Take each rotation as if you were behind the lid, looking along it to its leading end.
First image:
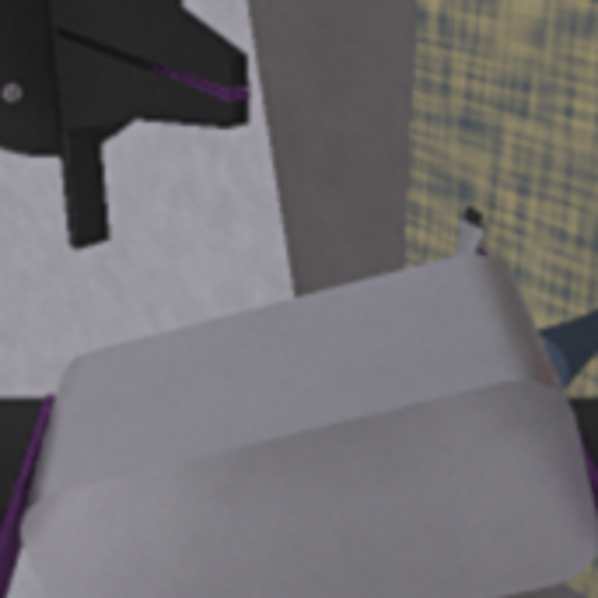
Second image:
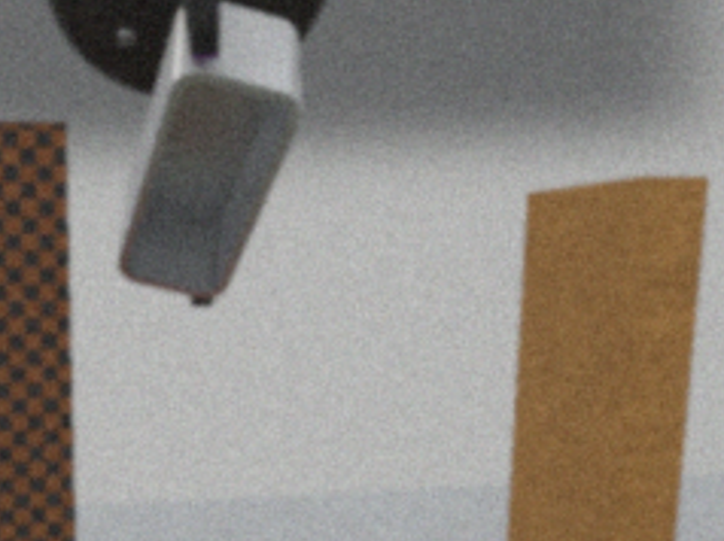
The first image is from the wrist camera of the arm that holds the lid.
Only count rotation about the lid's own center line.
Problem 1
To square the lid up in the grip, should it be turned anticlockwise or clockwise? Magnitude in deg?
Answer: clockwise, 16°
